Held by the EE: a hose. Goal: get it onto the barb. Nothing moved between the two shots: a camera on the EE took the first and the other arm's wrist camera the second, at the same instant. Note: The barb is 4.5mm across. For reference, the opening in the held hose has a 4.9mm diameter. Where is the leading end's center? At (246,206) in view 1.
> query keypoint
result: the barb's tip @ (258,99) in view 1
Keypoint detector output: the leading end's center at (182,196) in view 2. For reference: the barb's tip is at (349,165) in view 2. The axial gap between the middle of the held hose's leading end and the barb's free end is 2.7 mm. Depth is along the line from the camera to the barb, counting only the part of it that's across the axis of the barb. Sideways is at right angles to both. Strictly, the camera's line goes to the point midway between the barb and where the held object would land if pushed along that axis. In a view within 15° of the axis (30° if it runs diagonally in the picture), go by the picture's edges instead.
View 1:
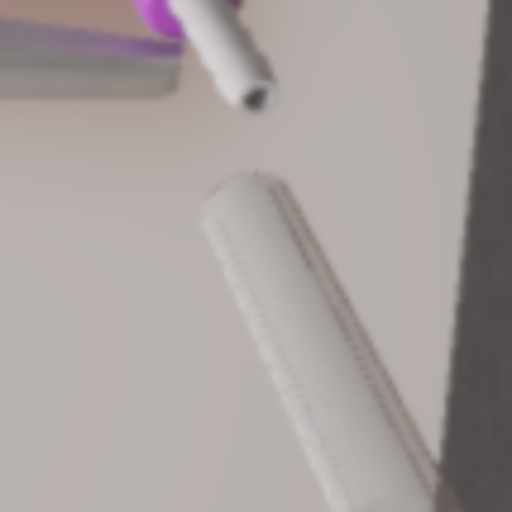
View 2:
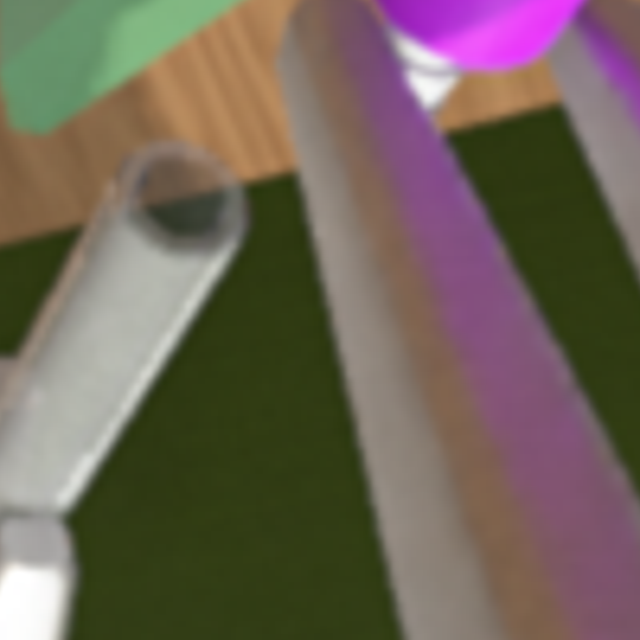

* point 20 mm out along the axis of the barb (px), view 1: (341,234)
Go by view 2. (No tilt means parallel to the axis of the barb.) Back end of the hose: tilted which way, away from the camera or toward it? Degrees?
Toward the camera, 2°
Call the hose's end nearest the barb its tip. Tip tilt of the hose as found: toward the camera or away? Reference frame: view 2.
As found, the tip is tilted 2° away from the camera.
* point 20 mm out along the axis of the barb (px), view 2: (255,315)
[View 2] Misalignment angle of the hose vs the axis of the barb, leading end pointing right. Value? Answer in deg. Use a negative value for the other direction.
1
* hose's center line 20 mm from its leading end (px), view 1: (321,359)
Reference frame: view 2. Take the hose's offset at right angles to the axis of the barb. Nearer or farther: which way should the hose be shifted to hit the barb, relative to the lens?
Farther
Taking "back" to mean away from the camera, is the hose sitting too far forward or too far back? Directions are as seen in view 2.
too far forward
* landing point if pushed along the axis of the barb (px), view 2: (193,174)
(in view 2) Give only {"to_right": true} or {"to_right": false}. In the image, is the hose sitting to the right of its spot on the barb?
{"to_right": false}
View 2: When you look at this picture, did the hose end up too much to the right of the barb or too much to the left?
left
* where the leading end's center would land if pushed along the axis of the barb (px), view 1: (236,189)
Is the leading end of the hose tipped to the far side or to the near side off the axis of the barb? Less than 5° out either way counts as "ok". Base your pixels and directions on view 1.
ok
